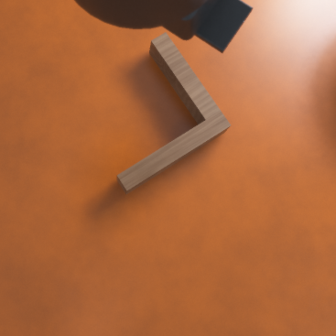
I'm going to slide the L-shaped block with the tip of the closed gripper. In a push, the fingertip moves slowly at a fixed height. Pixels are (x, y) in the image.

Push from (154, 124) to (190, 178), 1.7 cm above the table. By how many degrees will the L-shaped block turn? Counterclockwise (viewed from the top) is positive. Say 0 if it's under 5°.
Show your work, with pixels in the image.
In the image, it goes mostly down.
The center of mass is at (177, 120).
The push's line passes left of the center of mass.
Pushing down, left of the center of mass, turns it counterclockwise.
Answer: 24
